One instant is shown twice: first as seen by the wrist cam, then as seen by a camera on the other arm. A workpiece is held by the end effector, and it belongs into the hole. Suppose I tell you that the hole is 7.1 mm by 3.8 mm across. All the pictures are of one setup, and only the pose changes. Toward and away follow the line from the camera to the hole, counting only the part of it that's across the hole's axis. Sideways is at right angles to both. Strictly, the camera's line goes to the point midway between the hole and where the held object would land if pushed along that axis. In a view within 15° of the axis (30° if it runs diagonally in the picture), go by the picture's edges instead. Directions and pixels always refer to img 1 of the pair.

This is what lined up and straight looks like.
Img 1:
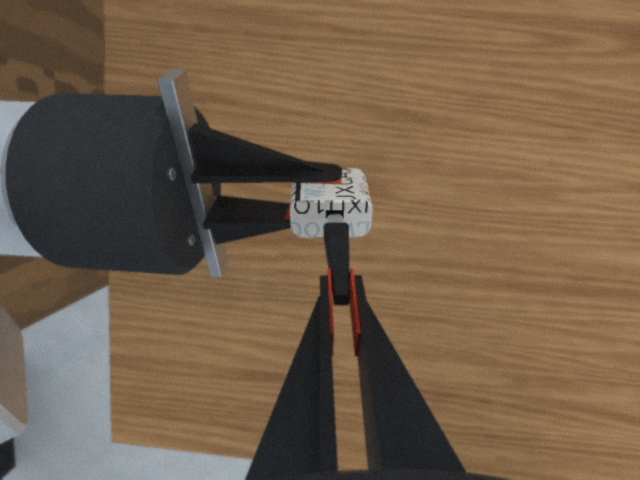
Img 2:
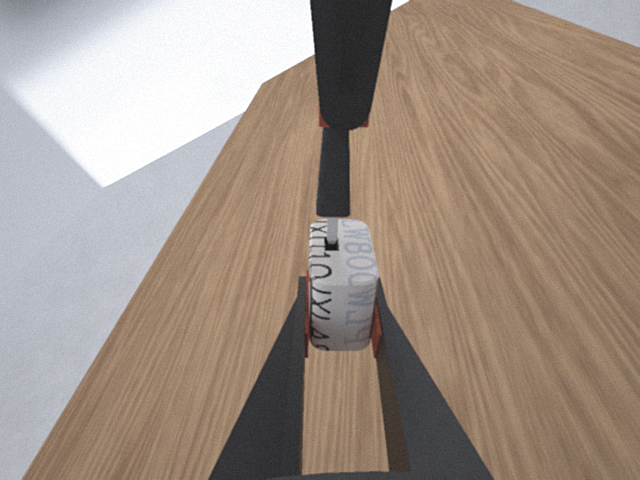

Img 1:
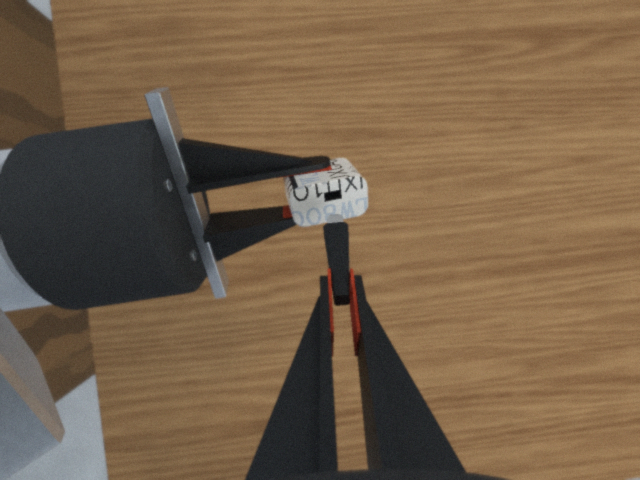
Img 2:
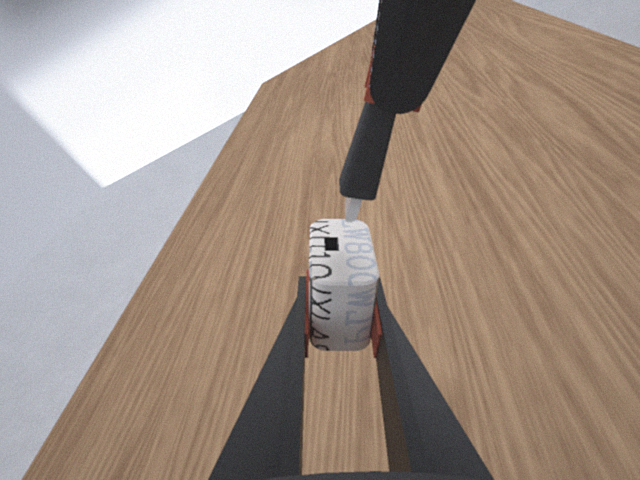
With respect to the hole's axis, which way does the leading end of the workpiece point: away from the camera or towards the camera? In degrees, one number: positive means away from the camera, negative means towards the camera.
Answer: -4

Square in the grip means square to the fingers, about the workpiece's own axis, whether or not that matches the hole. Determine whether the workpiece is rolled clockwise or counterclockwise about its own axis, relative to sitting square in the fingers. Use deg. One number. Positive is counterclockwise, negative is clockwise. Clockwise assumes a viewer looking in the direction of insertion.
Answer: 5

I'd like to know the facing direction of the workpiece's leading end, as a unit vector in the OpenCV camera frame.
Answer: [-0.02, -0.64, 0.77]
